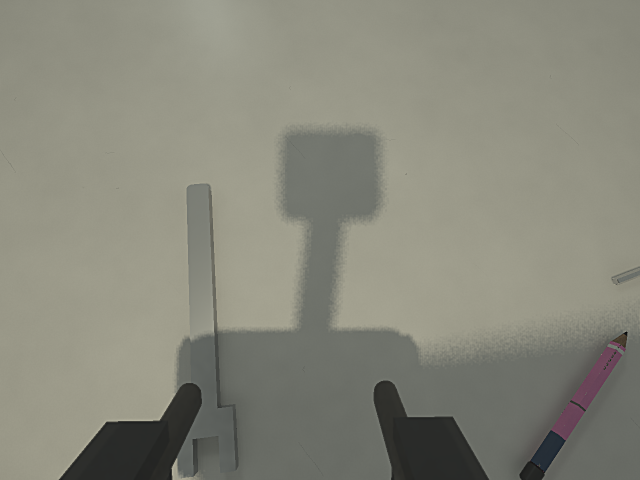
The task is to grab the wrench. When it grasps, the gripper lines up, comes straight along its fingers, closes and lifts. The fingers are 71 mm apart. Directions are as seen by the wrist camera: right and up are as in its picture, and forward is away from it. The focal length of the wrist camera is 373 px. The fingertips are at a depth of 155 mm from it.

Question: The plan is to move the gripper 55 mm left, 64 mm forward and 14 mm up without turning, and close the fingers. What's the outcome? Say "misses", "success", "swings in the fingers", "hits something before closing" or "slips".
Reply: success

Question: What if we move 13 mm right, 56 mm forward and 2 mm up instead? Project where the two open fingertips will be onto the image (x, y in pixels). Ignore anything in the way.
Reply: [256, 351] and [381, 350]

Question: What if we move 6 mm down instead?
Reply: [202, 410] and [373, 408]

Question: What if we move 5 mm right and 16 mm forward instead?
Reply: [224, 380] and [378, 379]
